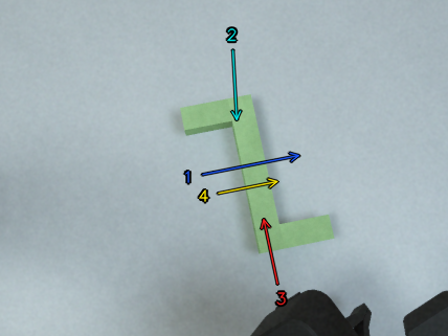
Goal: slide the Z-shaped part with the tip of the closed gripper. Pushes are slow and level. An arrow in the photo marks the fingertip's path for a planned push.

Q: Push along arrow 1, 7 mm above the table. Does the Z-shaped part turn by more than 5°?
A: Yes
